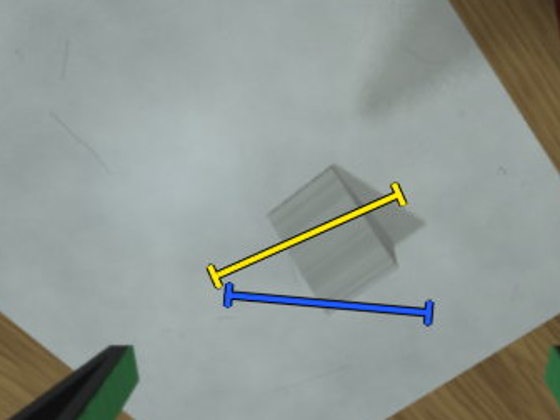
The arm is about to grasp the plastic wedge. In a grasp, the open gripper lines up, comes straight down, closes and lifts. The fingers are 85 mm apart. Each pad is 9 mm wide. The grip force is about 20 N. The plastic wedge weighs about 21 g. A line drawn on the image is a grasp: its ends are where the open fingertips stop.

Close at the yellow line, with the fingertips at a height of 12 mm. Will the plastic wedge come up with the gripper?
No
